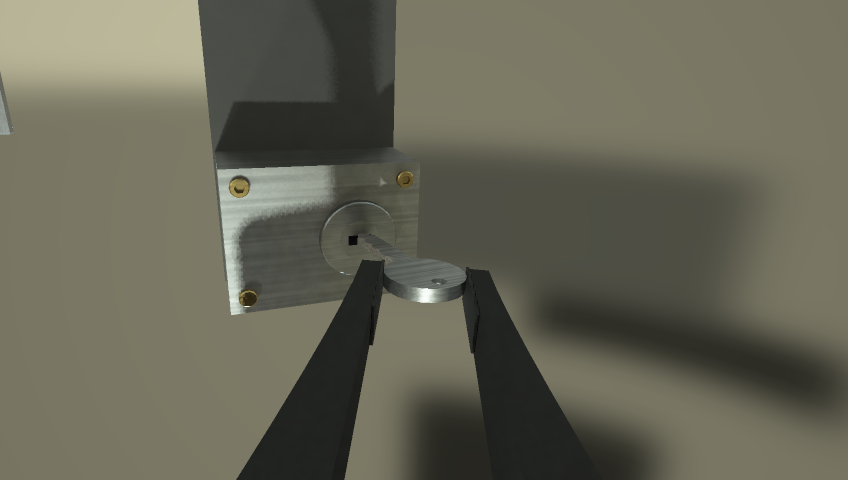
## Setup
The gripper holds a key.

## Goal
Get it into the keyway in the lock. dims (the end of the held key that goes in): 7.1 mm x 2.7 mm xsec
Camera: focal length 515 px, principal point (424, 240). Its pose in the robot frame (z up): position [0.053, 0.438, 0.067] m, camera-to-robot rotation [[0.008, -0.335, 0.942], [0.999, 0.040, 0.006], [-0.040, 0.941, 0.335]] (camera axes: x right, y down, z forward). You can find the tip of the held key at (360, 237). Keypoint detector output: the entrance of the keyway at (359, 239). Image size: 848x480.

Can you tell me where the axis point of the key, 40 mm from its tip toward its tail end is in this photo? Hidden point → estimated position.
(429, 281)

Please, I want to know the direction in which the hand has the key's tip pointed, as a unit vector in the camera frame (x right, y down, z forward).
[-0.55, -0.29, 0.78]

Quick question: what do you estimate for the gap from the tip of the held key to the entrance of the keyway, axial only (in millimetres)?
1 mm

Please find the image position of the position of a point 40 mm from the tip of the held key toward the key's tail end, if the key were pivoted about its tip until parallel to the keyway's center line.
(402, 287)

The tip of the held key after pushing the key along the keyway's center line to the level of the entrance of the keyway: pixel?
(359, 236)

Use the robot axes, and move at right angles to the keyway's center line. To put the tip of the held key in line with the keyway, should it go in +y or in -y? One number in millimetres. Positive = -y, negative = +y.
0

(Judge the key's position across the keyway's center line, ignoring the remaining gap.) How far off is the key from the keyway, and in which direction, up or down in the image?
1 mm up

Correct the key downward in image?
Yes

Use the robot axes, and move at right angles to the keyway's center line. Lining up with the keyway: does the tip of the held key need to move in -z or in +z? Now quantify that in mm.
+z, 1 mm

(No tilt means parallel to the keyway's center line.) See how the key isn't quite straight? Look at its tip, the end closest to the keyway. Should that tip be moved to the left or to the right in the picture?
Right

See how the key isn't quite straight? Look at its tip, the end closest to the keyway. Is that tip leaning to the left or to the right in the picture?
Left

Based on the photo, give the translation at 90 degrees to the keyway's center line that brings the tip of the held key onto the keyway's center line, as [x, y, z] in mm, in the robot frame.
[0.0, 0.1, 1.2]

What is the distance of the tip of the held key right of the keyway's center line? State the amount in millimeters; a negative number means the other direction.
0
